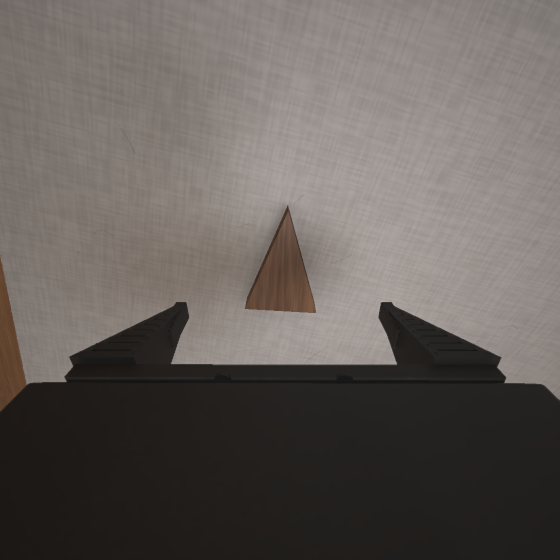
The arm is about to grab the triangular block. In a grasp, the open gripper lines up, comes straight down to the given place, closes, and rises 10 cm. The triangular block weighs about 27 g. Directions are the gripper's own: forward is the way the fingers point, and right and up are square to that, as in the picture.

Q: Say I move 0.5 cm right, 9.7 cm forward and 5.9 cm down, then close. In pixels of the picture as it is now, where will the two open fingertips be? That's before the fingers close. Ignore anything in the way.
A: (238, 304) and (341, 304)

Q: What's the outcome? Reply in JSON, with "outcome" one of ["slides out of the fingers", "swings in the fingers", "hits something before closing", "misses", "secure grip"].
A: {"outcome": "secure grip"}
